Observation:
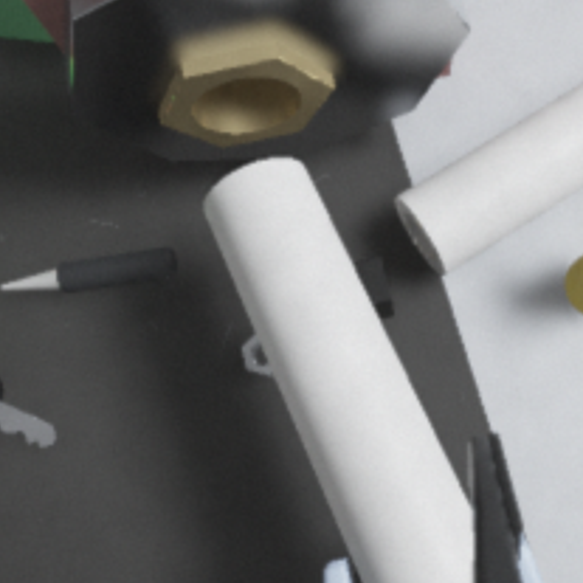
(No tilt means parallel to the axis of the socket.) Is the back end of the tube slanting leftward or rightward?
It slants rightward.
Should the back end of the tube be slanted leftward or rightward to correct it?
It should be slanted leftward.
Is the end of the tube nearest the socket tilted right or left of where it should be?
left
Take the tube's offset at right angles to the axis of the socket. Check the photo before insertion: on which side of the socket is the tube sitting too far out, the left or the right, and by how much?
The left, 2.0 mm
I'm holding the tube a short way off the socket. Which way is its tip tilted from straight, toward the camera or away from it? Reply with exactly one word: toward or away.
away
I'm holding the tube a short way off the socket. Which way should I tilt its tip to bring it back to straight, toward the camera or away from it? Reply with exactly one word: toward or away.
toward
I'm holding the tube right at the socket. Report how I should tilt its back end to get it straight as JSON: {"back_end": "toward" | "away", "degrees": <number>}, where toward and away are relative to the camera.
{"back_end": "away", "degrees": 4}
